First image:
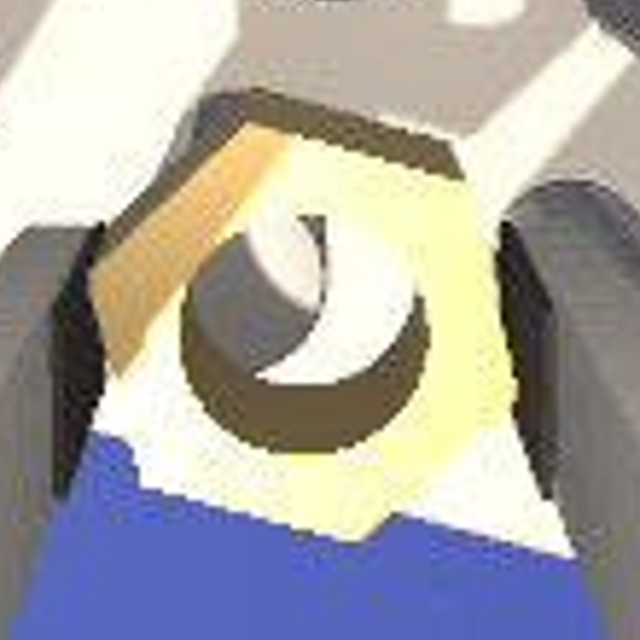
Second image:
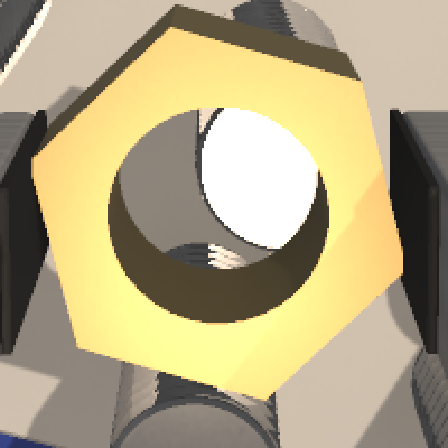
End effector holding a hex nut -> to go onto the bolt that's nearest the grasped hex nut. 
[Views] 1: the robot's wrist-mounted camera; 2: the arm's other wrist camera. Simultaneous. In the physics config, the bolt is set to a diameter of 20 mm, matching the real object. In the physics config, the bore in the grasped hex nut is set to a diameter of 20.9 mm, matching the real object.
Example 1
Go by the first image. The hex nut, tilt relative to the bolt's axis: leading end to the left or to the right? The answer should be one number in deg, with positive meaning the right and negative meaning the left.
0
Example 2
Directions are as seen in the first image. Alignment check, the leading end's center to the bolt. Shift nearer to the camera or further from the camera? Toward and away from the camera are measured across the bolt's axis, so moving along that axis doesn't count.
Further
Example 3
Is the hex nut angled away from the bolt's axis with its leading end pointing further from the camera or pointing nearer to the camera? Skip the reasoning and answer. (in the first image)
Nearer
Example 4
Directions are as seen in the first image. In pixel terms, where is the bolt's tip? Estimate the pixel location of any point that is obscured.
(224, 279)
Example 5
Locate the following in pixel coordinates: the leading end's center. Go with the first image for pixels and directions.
(302, 276)
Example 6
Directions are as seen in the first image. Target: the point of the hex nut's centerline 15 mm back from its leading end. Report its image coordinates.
(303, 329)
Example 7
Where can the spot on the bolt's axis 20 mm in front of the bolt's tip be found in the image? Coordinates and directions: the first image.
(213, 344)
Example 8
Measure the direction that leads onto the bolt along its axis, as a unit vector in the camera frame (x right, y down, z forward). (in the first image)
[0.01, -0.14, 0.99]
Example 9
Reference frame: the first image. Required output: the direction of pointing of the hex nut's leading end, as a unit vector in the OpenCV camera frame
[0.00, -0.17, 0.99]
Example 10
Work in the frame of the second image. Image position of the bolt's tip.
(286, 166)
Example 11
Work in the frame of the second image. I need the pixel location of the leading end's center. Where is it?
(218, 172)
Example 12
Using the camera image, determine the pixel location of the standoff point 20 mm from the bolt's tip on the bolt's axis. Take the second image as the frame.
(296, 224)
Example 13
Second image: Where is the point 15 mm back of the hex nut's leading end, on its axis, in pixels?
(218, 210)
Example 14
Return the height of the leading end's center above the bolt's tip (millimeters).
0.7 mm
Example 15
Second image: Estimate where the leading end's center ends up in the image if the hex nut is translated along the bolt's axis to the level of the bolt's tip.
(218, 170)
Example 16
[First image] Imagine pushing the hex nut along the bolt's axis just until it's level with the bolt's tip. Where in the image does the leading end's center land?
(302, 274)
